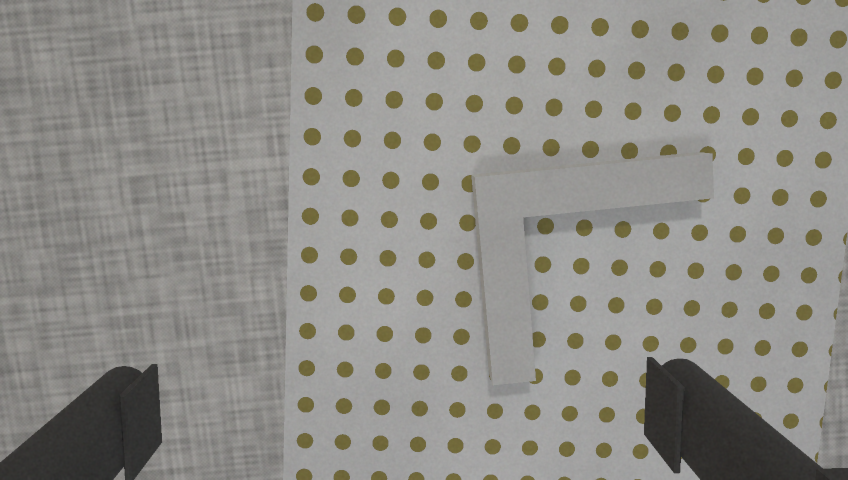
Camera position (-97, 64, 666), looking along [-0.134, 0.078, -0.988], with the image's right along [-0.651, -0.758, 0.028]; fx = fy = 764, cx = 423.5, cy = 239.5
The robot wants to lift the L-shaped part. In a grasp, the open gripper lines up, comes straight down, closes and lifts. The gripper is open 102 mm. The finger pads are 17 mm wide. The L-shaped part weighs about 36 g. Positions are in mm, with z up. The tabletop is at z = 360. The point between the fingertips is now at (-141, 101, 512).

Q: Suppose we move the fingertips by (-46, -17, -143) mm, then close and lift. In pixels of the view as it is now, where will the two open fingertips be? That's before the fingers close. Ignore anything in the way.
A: (383, 328) and (636, 325)

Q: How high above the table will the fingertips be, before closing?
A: 10 mm

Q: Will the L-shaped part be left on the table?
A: No.

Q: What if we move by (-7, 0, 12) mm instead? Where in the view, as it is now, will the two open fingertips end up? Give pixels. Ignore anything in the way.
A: (165, 449) and (684, 441)

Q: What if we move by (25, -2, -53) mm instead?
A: (163, 260) and (534, 256)

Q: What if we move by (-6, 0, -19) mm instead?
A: (204, 392) and (635, 386)

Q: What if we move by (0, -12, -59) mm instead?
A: (256, 301) and (613, 296)
